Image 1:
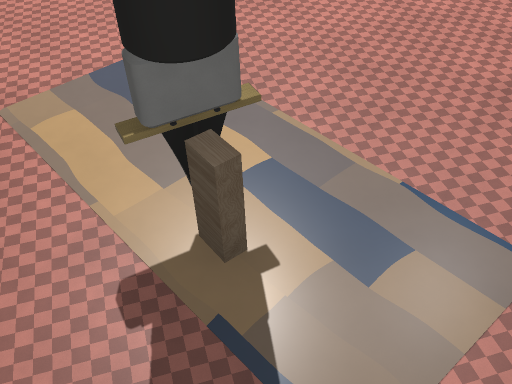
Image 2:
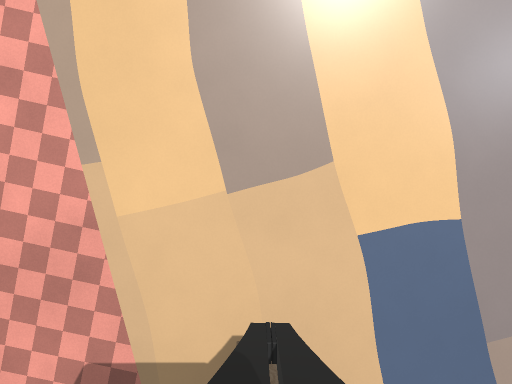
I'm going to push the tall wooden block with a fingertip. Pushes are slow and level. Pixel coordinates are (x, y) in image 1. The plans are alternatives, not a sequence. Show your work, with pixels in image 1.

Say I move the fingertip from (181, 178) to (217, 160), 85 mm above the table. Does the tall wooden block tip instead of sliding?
Center of mass: (218, 198)
The push is 85 mm up, and the edge of the base is 11 mm past the center of mass.
Tipping takes table friction over about 0.1, and most tables have more.
Answer: Yes

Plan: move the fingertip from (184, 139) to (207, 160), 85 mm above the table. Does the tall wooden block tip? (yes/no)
Center of mass: (218, 198)
The push is 85 mm up, and the edge of the base is 19 mm past the center of mass.
Tipping takes table friction over about 0.2, and most tables have more.
Answer: yes
